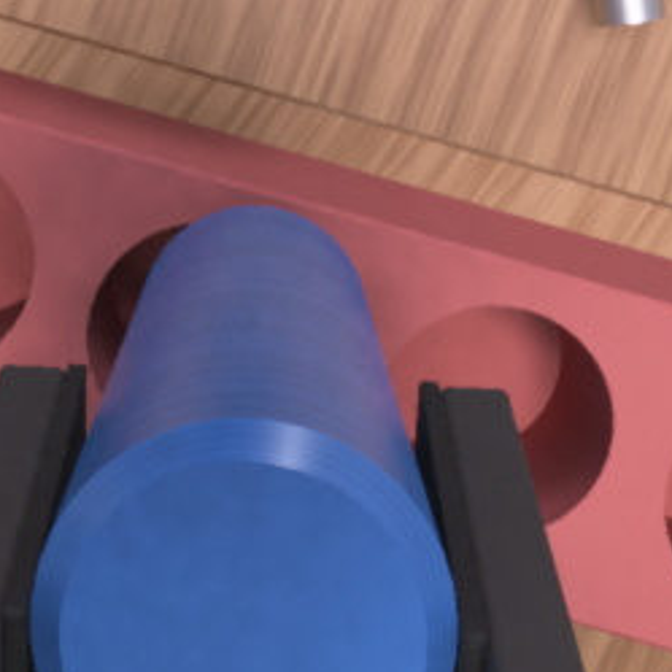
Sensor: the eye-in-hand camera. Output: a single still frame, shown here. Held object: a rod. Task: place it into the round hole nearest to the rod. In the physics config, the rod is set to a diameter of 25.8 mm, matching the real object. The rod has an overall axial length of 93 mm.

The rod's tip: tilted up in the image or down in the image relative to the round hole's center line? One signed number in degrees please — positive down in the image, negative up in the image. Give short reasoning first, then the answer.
Tip at x=253, y=314
50 mm back along its center line: x=249, y=435
If it were straight, that would be at x=249, y=435
The difference has a component of 0.0 px down in the image
At about 11.52 px/mm, that's 0.0 / 11.52 = 0.0 mm
Its back end leans asin(0.0 / 50) = 0° that way
Final answer: 0
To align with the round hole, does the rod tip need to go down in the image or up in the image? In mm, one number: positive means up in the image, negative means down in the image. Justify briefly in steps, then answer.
Tip at x=253, y=314, round hole at x=204, y=339
Gap along the axis ≈ 3.7 mm
Pushed straight in, it lands at x=253, y=307
Its miss has a component of 32.9 px up in the image
Scale that way ≈ 8.4 px/mm
Offset = 32.9 / 8.4 = 3.9 mm
Final answer: -3.9
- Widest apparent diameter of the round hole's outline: 237 px
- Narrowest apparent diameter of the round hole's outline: 231 px
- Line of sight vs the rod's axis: 12°
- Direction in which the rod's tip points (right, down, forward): [0.05, -0.09, 1.00]
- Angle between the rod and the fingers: 13°
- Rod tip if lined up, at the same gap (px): x=203, y=347
